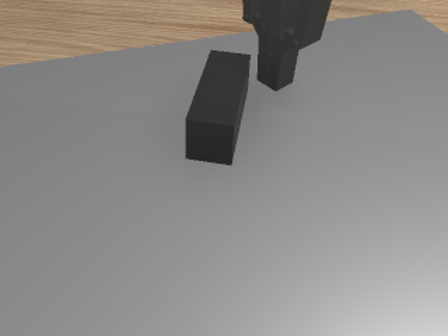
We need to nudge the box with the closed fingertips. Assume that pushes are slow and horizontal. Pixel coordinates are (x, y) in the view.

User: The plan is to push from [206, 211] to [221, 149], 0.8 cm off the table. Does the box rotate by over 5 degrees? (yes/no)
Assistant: no
